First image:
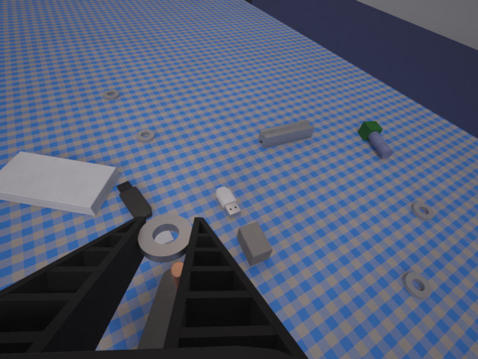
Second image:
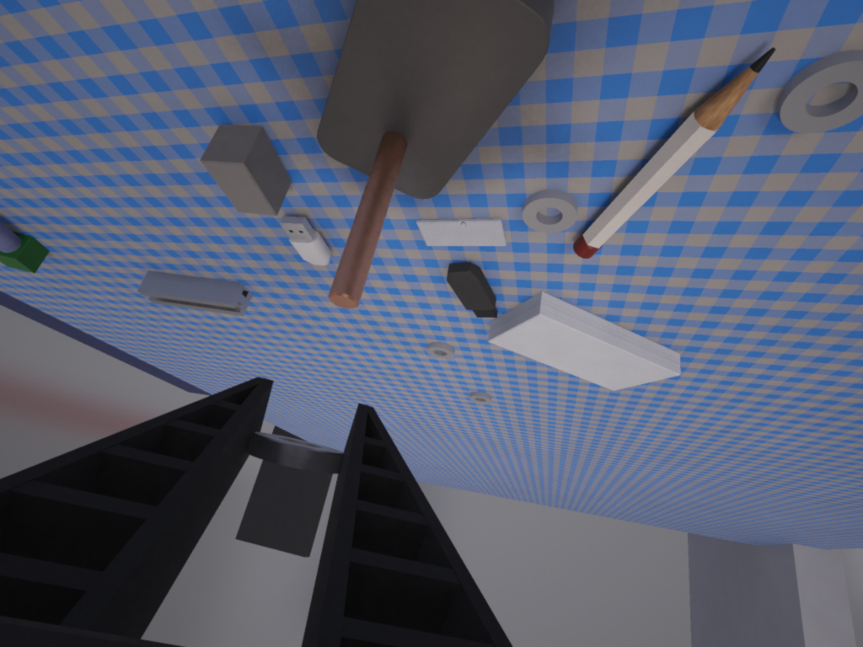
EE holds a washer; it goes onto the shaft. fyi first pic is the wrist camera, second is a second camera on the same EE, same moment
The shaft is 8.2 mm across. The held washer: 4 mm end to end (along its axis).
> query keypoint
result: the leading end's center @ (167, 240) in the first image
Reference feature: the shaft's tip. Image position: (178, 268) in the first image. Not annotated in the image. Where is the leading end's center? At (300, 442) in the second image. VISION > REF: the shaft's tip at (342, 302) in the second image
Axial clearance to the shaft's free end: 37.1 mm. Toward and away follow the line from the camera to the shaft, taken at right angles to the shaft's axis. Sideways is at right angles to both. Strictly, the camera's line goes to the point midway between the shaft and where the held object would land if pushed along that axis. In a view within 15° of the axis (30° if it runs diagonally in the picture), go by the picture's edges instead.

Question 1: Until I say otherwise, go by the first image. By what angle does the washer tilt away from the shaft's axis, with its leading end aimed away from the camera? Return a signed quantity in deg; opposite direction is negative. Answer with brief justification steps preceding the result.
Leading end at (167, 240)
10 mm back along its center line: (164, 223)
If it were straight, that would be at (163, 227)
The difference has a component of 3.9 px away from the camera
At about 2.31 px/mm, that's 3.9 / 2.31 = 1.7 mm
Its rear end leans asin(1.7 / 10) = 10° that way, so its leading end points towards the camera
=> -10
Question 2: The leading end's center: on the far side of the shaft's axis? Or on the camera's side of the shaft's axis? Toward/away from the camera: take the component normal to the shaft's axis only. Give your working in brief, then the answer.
The first image: leading end at (167, 240), shaft at (178, 268)
The second image: leading end at (300, 442), shaft at (342, 302)
Let g be the gap along the axis, d the offset away from the first image's camera, and s the offset to the right in the first image
s ≈ -1.6 mm
In the first image it looks 11.7 mm out along the axis: 0.37 g + 0.93 d + 0.01 s = 11.7
In the second image it looks 32.6 mm out along the axis: 0.91 g + 0.38 d + 0.17 s = 32.6
Solving: g = 37.0 mm, d = -2.1 mm
=> Camera's side
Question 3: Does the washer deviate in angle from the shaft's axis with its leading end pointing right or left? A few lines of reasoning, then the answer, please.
Leading end at (167, 240)
10 mm back along its center line: (164, 223)
If it were straight, that would be at (163, 227)
The difference has a component of 1.6 px right
At about 2.85 px/mm, that's 1.6 / 2.85 = 0.6 mm
Its rear end leans asin(0.6 / 10) = 3° that way, so its leading end points left
=> Left
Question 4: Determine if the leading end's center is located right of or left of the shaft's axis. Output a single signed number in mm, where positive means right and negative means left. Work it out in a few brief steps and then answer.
Leading end at (167, 240), shaft at (178, 268)
Gap along the axis ≈ 37.1 mm
Pushed straight on, it lands at (176, 273)
Its miss has a component of 3.2 px left
Scale that way ≈ 2.04 px/mm
Offset = 3.2 / 2.04 = 1.6 mm
=> -1.6
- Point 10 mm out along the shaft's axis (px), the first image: (176, 260)
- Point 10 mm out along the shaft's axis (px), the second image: (331, 336)
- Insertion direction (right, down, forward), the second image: [0.20, -0.89, 0.41]
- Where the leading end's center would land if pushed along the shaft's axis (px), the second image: (346, 298)
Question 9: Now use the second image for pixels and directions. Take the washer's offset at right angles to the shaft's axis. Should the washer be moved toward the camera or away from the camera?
away from the camera
